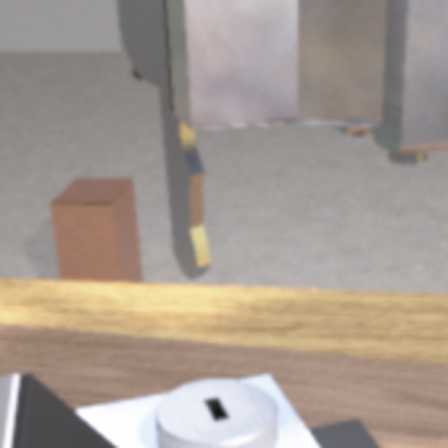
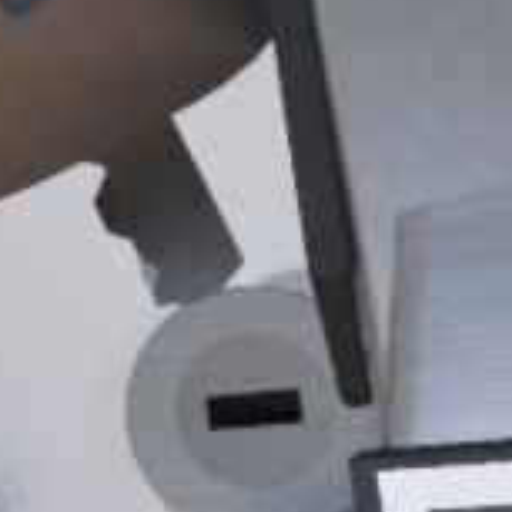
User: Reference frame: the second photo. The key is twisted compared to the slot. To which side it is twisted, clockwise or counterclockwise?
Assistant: Counterclockwise

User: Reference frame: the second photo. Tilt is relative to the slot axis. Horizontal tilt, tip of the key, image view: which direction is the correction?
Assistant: Left

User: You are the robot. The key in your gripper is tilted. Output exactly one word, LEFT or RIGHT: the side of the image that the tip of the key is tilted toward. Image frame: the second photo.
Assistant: RIGHT

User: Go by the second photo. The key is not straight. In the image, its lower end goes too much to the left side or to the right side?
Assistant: right

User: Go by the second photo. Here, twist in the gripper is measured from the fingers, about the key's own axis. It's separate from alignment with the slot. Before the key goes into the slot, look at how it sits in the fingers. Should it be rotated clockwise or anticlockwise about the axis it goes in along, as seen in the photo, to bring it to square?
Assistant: It should be rotated clockwise.

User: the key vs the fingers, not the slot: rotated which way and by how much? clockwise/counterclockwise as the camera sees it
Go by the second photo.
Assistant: counterclockwise, 20°

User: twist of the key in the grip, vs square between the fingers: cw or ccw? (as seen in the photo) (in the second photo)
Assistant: ccw

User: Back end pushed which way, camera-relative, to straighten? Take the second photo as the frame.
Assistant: Toward the camera.

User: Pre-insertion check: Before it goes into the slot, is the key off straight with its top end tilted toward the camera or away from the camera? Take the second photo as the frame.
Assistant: Its top end is tilted 2° away from the camera.

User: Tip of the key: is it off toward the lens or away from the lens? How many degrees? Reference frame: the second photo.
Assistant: Toward the lens, 2°

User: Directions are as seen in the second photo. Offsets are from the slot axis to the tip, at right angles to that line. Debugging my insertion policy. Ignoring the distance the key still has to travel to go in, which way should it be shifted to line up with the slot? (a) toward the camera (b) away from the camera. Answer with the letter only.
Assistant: a
